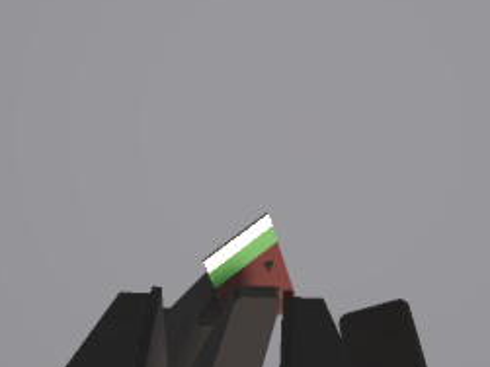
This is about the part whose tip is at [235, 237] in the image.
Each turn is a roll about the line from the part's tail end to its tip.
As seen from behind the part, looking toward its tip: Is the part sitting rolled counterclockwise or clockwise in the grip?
clockwise

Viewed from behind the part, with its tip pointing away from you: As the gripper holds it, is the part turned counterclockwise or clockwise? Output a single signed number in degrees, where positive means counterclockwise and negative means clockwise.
-28

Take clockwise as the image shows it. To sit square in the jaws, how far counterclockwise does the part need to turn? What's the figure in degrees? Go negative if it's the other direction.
-28
